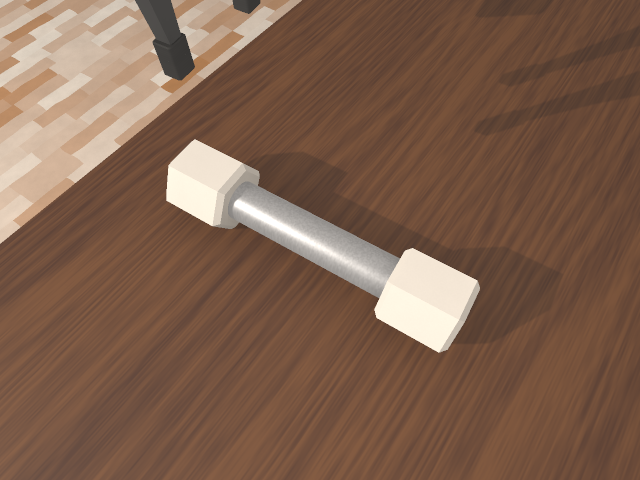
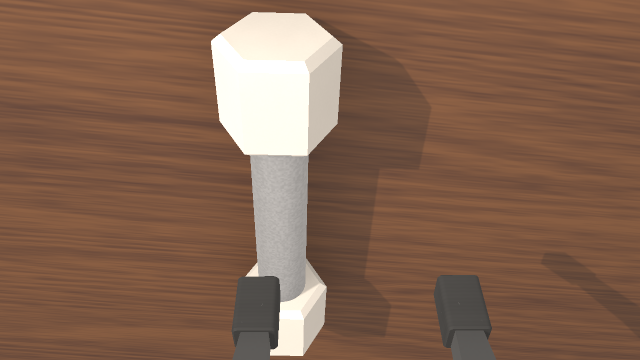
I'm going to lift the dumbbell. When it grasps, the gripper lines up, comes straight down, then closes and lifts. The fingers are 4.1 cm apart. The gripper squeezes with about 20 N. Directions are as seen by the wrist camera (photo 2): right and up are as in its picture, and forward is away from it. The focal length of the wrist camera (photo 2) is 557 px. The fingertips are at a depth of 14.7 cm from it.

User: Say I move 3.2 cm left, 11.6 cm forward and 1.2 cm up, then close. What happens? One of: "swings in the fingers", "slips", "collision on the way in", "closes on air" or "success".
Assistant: success

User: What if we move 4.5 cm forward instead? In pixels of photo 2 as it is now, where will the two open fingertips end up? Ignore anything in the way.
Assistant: (289, 261) and (408, 260)

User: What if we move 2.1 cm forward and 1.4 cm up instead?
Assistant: (285, 228) and (420, 227)

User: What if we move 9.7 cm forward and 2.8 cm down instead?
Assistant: (295, 307) and (389, 306)

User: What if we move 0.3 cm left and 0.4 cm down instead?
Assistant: (268, 300) and (423, 299)

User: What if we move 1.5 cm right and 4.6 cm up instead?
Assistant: (337, 110) and (492, 109)
